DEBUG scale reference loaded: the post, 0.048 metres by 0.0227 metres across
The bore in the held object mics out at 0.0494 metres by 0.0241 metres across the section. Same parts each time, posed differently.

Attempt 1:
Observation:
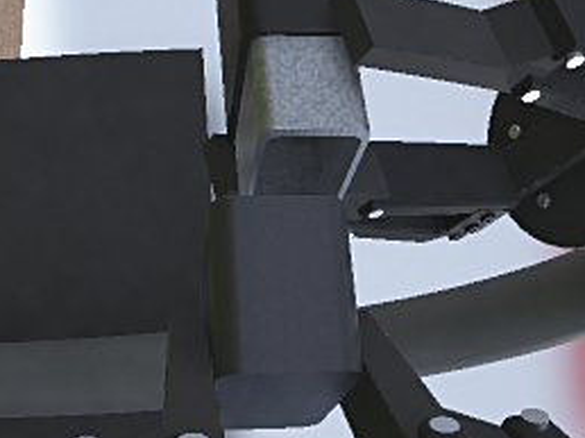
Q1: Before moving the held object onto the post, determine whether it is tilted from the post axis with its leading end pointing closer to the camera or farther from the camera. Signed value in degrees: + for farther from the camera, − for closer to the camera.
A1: +2

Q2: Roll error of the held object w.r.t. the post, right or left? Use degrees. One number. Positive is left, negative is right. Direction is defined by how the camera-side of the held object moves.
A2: 0

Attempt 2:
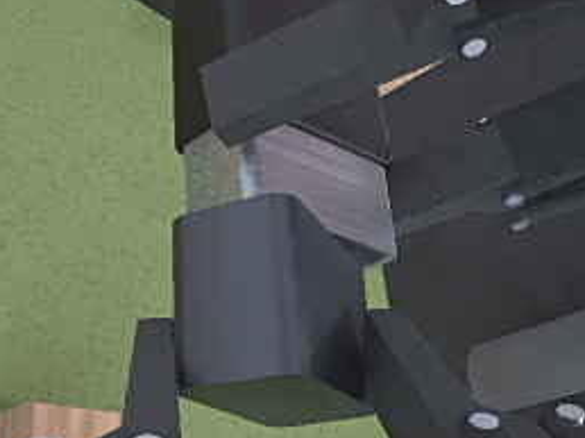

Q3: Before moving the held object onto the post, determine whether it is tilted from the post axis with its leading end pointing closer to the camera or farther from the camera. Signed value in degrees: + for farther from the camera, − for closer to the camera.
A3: +1

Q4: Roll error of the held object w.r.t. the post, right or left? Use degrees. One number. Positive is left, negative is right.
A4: -24

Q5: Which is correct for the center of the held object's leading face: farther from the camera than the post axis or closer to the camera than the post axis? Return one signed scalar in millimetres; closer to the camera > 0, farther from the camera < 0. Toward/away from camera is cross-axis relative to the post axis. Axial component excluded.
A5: +7

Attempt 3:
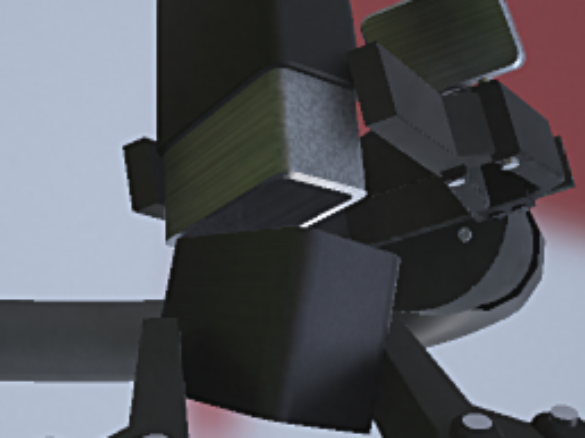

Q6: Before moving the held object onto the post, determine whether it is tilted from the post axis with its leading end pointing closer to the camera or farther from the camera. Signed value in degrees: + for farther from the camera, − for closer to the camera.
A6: -9

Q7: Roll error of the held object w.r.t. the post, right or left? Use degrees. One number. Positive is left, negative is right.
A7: +1

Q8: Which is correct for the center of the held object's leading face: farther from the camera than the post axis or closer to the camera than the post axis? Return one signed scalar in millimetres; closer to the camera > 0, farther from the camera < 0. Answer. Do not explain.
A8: +5

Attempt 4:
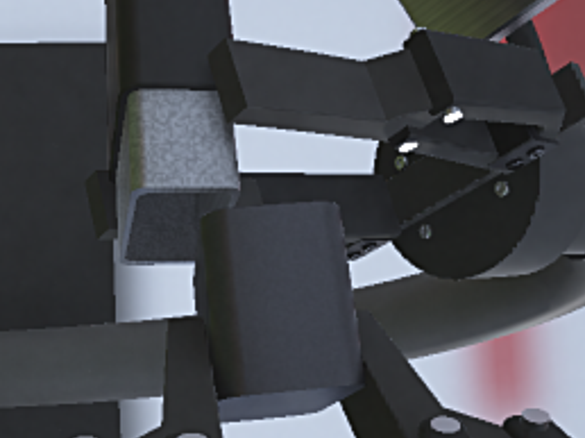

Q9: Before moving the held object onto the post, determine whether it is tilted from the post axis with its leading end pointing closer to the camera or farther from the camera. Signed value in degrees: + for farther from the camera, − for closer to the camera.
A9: -2

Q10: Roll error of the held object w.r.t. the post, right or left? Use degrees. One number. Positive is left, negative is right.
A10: +7

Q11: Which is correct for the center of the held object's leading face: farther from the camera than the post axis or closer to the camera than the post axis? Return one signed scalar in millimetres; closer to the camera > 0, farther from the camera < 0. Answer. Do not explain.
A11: +12

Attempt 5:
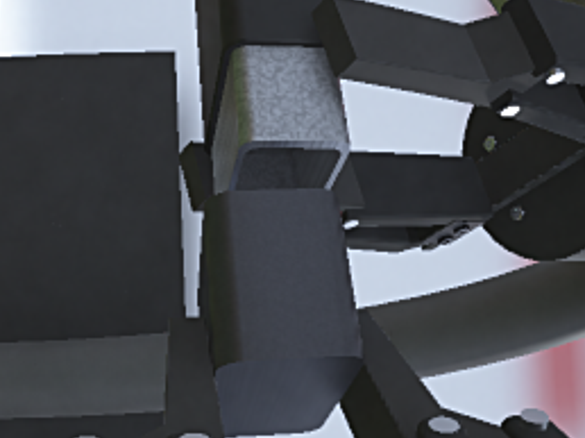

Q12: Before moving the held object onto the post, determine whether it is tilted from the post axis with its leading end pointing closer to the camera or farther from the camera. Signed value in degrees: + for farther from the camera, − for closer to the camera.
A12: +6

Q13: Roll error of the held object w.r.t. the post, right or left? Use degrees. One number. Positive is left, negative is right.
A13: +3

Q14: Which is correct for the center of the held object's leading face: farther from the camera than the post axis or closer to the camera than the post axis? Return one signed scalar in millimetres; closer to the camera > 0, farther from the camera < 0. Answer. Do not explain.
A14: 0

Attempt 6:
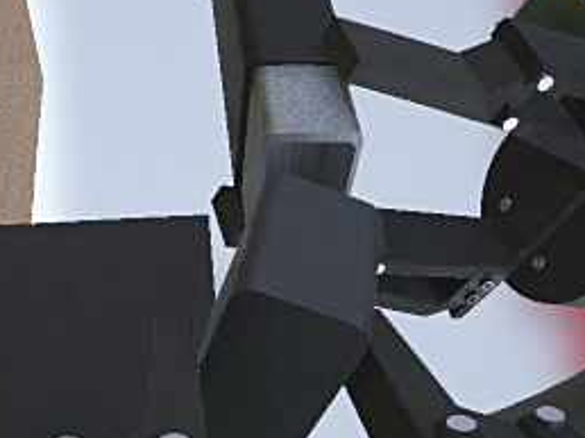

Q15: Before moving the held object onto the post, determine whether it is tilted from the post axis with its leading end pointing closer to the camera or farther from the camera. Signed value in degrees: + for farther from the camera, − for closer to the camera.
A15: +13

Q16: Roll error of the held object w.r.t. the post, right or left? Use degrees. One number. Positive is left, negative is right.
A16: -12

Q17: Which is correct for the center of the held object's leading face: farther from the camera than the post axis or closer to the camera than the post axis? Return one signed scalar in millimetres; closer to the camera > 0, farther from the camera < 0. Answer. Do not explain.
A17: +2

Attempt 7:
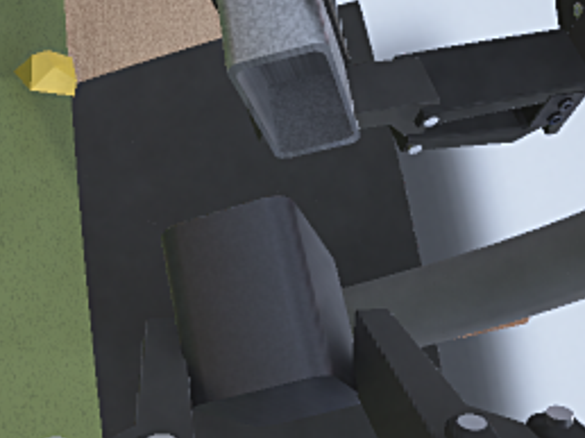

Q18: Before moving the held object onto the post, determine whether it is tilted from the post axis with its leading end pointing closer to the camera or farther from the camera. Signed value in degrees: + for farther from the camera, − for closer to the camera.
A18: -1

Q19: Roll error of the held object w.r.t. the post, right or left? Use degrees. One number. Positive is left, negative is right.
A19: +1

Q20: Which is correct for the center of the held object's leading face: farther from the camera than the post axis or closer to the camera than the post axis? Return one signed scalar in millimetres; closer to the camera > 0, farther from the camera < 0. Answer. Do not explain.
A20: +4

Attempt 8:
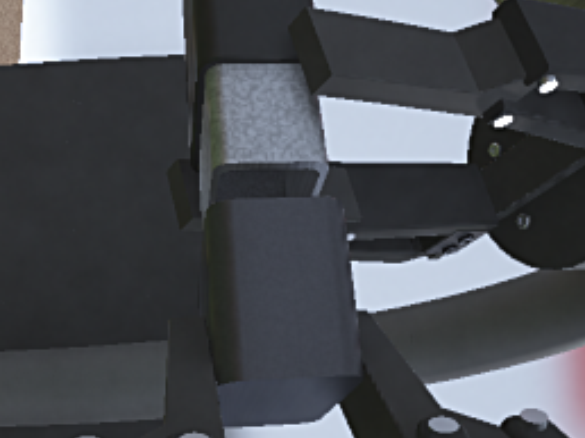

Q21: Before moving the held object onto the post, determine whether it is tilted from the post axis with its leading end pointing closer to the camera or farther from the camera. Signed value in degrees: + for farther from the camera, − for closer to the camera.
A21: 0

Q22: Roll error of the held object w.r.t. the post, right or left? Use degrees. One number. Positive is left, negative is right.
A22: 0

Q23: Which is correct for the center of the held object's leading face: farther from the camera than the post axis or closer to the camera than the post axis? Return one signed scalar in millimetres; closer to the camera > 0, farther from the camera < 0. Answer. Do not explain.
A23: 0
